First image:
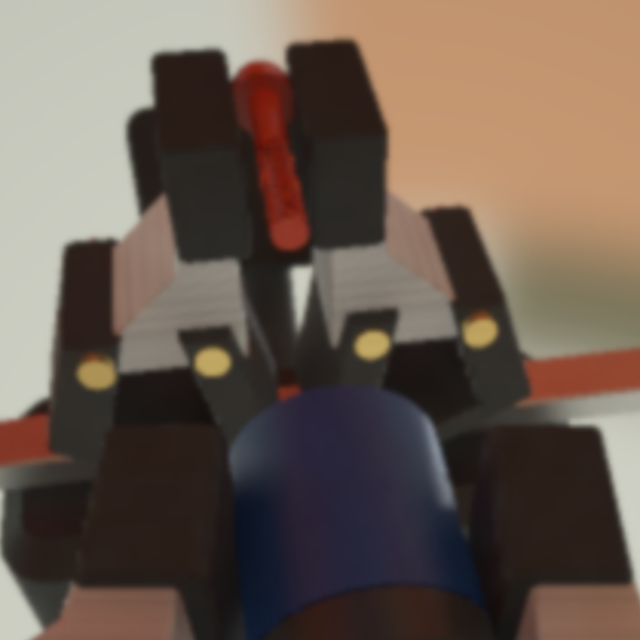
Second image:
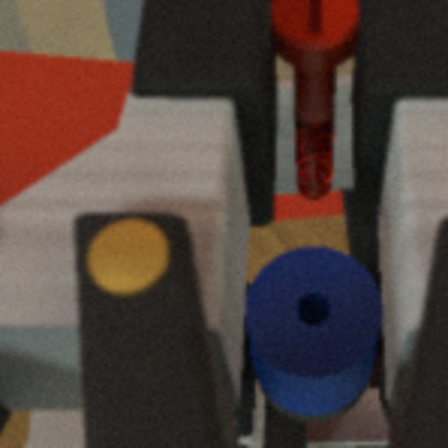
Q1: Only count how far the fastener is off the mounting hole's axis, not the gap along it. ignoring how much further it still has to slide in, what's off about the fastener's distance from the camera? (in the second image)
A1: it's too far
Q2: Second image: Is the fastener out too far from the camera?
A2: Yes
